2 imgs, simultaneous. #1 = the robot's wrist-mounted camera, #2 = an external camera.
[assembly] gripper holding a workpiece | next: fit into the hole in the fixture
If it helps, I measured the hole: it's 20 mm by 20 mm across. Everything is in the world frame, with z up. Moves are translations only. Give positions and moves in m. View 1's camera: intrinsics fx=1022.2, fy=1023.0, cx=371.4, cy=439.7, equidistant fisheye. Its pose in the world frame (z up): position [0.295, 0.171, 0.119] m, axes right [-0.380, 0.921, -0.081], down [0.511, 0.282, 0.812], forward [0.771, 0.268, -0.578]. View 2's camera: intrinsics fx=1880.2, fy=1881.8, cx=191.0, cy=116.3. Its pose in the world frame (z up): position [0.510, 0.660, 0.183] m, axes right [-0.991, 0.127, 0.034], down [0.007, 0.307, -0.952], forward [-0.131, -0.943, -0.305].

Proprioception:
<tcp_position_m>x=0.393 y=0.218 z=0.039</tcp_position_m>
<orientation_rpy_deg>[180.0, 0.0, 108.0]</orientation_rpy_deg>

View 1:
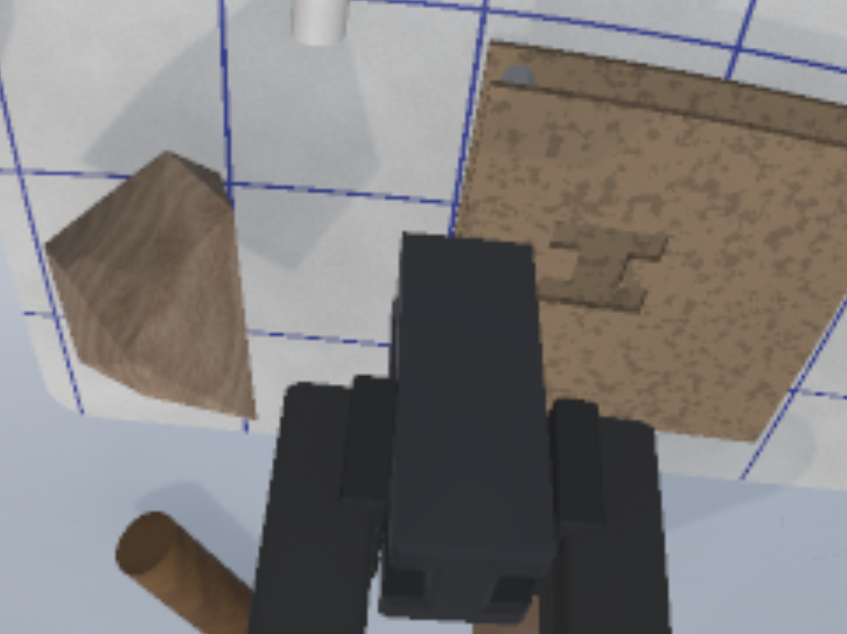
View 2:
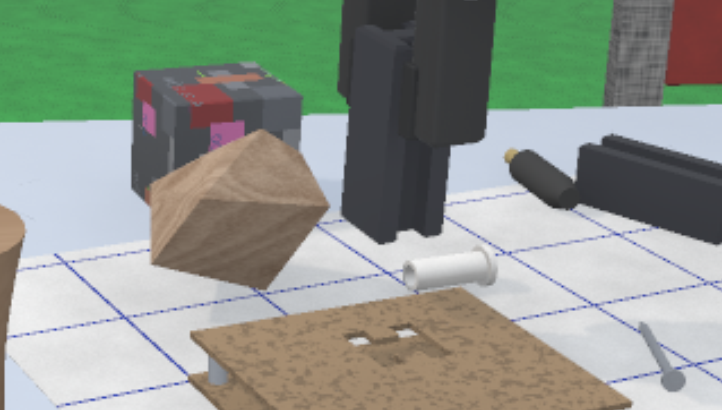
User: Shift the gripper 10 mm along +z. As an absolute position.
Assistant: x=0.393 y=0.218 z=0.049
